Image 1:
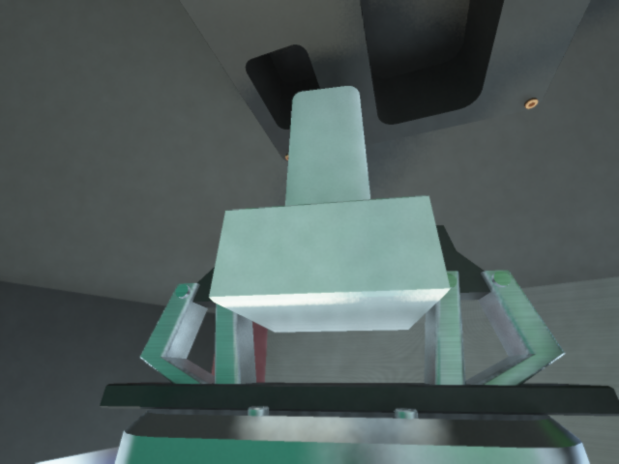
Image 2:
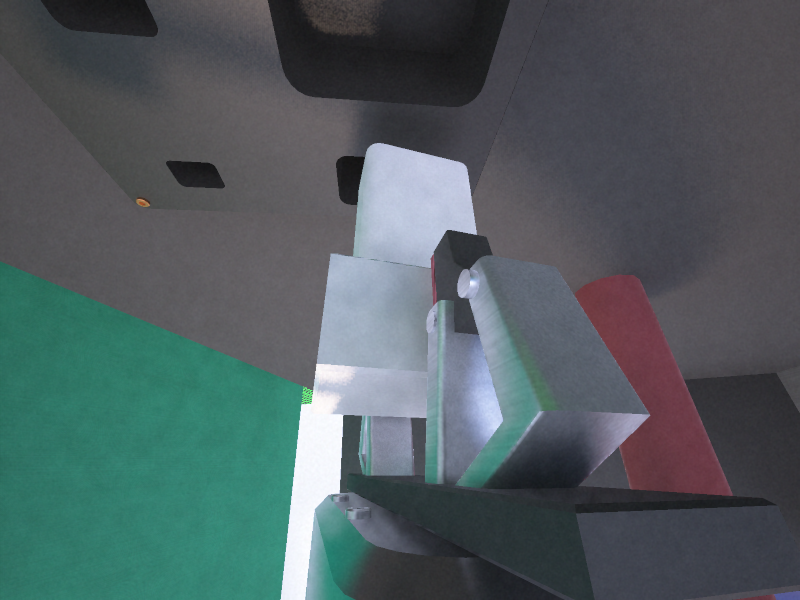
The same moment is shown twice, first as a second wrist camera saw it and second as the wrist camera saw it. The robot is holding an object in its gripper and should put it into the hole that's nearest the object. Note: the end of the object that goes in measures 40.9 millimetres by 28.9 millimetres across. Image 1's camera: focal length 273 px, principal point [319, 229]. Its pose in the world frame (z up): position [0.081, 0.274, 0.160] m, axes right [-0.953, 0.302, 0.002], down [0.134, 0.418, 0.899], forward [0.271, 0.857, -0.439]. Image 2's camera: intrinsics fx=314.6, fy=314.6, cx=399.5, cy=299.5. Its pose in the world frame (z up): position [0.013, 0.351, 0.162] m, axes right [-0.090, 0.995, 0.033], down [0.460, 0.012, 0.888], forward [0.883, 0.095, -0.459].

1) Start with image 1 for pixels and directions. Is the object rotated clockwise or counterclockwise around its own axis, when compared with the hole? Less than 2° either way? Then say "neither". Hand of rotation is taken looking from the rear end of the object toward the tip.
Clockwise
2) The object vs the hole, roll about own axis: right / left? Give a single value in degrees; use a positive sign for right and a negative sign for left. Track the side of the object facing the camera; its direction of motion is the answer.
10.0
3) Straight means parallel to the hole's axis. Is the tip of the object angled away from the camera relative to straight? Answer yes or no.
yes
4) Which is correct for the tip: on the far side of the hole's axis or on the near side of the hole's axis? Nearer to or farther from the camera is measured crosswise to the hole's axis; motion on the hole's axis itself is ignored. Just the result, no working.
Far side
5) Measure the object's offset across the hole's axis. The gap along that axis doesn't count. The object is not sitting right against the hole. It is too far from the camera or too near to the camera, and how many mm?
Too far from the camera, by 5.4 mm.
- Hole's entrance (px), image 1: [290, 93]
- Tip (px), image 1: [329, 127]
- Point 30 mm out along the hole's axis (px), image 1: [287, 140]
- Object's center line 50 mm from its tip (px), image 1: [331, 217]
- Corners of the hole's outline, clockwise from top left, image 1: [240, 62], [303, 40], [330, 118], [280, 131]
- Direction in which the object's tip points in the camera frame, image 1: [0.00, -0.88, 0.47]
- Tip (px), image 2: [411, 182]
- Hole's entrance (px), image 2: [381, 183]
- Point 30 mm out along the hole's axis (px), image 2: [381, 233]
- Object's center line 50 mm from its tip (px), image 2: [413, 286]
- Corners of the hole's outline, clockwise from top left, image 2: [334, 155], [428, 160], [419, 207], [340, 204]
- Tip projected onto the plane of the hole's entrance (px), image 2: [409, 156]
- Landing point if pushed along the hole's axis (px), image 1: [328, 104]
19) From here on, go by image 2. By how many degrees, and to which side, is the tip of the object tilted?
1.9° to the right
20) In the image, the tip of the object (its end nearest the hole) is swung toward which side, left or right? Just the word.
right
